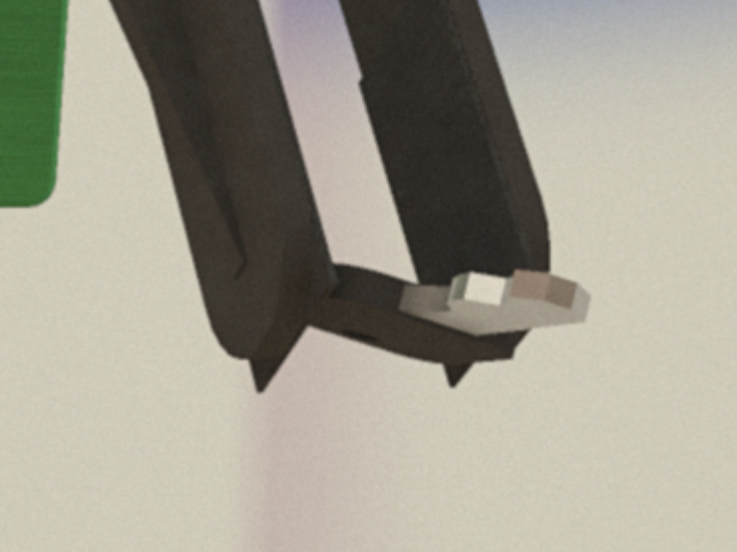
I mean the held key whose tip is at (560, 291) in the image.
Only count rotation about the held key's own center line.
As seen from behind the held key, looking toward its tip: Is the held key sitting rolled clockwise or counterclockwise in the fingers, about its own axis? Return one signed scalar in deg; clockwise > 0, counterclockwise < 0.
-18
